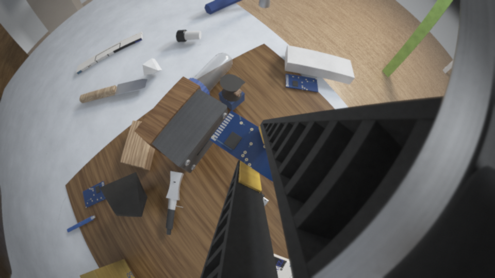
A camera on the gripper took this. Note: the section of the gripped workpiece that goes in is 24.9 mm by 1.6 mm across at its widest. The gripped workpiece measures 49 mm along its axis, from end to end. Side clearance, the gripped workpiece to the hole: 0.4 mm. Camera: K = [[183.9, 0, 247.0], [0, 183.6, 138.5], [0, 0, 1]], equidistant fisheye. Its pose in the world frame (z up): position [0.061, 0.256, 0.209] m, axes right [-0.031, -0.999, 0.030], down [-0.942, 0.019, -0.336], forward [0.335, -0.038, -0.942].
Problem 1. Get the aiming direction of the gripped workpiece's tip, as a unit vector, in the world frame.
[0.59, 0.81, -0.04]
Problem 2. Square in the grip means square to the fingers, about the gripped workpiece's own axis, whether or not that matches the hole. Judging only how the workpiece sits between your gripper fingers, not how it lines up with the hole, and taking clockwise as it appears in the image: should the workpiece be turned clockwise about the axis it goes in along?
No
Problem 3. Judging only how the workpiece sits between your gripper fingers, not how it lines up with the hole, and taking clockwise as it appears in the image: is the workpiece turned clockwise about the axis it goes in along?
Yes
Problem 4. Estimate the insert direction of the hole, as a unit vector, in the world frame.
[0.59, 0.81, 0.00]
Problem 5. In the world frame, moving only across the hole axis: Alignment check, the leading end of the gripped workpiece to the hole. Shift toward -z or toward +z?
-z
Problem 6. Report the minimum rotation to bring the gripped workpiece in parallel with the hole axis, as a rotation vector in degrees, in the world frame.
[2, -1, 0]
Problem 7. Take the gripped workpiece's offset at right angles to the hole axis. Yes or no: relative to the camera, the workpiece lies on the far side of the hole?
No
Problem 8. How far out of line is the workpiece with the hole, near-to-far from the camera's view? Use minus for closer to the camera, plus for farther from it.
-9.7 mm
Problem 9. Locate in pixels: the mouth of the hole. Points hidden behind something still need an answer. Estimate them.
(207, 141)
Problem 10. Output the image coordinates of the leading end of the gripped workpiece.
(220, 125)
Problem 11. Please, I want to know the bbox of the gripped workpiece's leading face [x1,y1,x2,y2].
[209, 110, 231, 140]
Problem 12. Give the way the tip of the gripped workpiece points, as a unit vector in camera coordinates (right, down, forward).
[-0.83, -0.52, 0.20]
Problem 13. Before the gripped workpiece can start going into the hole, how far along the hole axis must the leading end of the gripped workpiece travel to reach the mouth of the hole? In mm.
4.3 mm
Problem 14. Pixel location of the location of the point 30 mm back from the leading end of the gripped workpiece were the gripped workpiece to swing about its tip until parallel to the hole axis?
(257, 149)
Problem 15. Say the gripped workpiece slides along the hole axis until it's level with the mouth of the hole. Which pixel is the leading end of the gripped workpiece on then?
(215, 121)
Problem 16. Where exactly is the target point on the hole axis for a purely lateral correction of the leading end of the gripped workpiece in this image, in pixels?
(212, 144)
